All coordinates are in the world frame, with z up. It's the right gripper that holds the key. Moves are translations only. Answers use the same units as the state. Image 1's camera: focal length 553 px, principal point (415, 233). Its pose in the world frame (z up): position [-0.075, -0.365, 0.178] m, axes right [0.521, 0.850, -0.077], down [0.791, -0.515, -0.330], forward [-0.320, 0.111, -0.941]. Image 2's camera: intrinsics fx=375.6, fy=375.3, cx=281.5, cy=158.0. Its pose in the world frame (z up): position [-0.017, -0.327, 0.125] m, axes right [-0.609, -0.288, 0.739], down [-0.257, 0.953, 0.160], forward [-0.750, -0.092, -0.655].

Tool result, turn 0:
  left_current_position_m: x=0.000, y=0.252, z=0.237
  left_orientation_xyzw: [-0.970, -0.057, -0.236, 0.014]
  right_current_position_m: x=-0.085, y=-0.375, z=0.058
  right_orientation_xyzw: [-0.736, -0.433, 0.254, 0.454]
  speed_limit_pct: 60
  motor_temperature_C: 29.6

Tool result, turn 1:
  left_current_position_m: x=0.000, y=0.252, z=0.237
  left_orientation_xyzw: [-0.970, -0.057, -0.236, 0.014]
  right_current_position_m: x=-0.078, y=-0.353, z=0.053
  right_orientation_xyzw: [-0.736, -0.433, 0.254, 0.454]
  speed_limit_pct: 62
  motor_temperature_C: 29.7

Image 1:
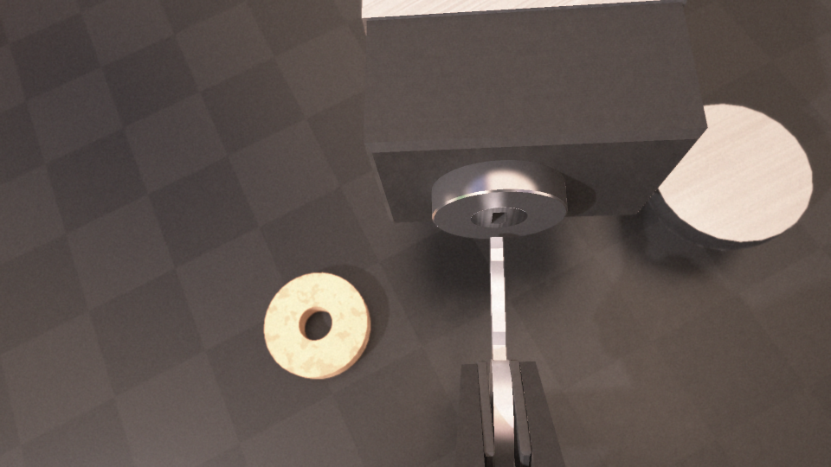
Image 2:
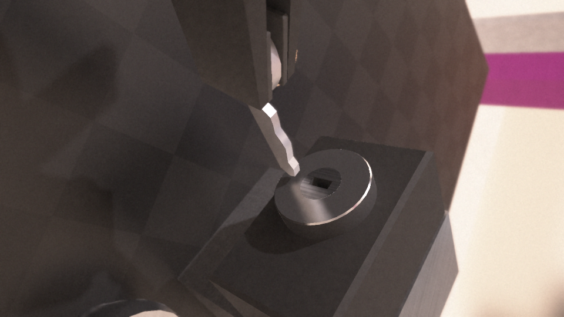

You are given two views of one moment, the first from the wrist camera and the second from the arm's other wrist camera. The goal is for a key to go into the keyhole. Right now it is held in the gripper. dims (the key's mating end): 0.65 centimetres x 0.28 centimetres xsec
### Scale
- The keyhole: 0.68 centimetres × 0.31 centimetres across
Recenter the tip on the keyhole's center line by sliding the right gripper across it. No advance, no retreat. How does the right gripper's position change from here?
x=0.000, y=0.000, z=0.009
